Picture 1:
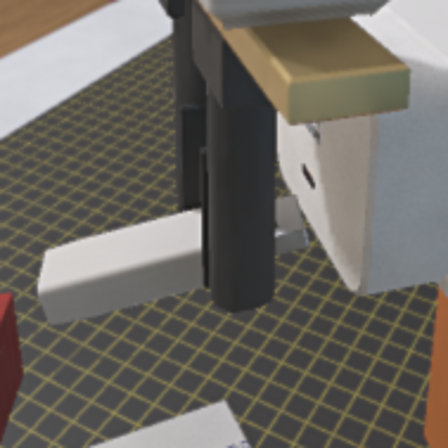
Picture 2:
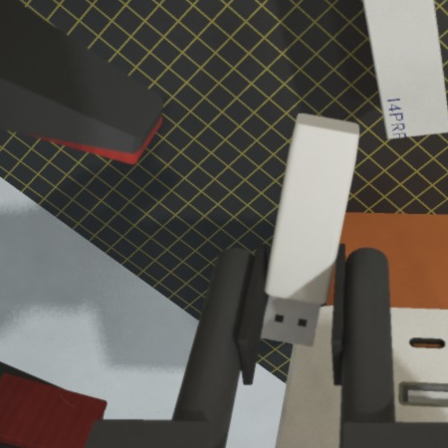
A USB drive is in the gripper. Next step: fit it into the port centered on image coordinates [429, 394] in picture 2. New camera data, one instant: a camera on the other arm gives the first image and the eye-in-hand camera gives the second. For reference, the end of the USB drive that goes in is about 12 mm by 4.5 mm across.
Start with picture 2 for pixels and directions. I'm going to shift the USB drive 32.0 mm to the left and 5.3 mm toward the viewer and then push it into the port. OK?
Not yet. That move goes the wrong way. Tilt the USB drive's tail end 13 degrees to the left and 14 degrees toward the viewer, pivoting on its leading end. Turn it 3 degrees clockwise, as seen from its tail end. Move the USB drive 32.0 mm to the right and 5.3 mm toward the viewer. Then slide it straight in.
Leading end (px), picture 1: (302, 219)
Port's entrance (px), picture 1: (310, 120)
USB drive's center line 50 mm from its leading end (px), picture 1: (57, 285)
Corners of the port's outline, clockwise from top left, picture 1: (302, 99), (320, 124), (319, 142), (301, 116)
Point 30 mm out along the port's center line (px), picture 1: (184, 137)
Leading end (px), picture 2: (287, 337)
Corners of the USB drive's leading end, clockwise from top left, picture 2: (262, 327), (313, 336), (312, 347), (260, 338)
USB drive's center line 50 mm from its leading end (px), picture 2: (326, 130)
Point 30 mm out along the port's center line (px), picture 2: (431, 295)
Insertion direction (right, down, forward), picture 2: [0.04, 0.90, 0.44]
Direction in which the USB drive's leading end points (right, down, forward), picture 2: [-0.18, 0.96, 0.20]
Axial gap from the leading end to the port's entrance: 13.4 mm
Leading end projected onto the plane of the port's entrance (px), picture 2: (291, 378)
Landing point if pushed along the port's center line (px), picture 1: (365, 209)
